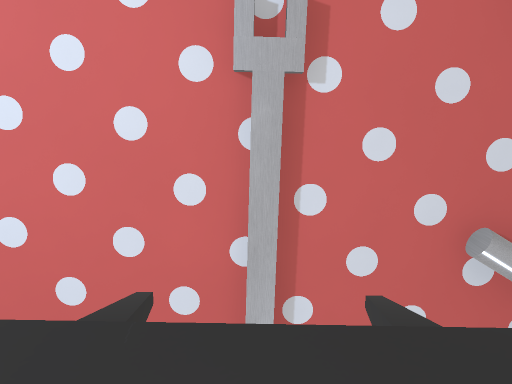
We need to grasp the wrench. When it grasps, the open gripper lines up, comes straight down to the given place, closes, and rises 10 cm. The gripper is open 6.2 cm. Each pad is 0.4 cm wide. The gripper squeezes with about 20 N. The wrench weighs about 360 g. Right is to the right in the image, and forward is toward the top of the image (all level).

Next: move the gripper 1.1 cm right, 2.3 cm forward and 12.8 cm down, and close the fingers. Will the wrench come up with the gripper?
Yes

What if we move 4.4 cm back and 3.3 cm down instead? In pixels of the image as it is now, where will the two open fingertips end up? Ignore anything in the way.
(181, 360) and (337, 362)

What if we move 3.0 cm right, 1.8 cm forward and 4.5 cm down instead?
(256, 201) and (413, 203)
